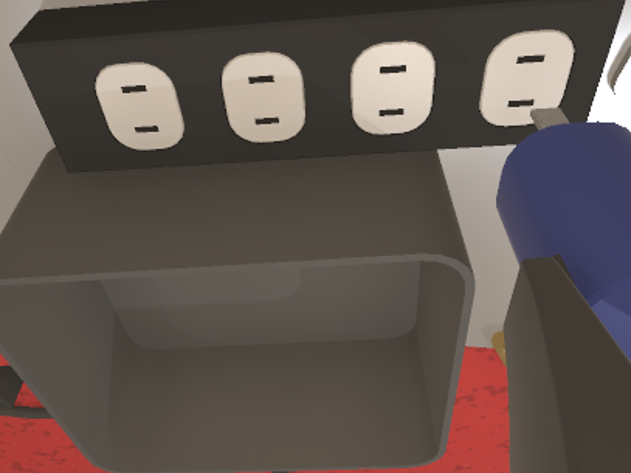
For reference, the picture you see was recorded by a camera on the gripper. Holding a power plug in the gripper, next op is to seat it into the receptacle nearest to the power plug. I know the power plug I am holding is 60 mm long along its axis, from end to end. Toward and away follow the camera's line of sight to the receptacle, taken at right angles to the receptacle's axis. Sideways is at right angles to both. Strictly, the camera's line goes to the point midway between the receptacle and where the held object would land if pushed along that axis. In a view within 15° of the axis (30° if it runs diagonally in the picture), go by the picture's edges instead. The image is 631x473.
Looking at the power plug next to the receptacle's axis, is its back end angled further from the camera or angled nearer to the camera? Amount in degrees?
Nearer, 1°
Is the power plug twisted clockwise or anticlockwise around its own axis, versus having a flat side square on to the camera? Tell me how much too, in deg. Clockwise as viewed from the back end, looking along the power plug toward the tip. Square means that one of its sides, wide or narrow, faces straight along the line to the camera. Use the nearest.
Clockwise, 33°
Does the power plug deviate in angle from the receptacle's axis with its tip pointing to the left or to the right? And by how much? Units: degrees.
Left, 1°
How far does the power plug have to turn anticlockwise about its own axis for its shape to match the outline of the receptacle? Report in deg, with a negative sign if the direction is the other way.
0
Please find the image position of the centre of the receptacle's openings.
(525, 81)
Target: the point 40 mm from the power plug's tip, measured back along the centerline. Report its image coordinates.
(604, 250)
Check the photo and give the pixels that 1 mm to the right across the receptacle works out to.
4.3
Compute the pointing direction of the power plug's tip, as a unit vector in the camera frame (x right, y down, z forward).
[0.03, -0.67, 0.74]
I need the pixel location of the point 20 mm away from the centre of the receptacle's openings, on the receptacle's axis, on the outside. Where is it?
(549, 123)
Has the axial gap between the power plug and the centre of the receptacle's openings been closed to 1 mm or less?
No
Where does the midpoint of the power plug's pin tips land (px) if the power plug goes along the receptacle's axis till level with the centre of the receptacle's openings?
(514, 90)
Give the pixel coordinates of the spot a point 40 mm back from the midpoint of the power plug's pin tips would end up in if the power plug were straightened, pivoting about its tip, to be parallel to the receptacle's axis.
(603, 255)
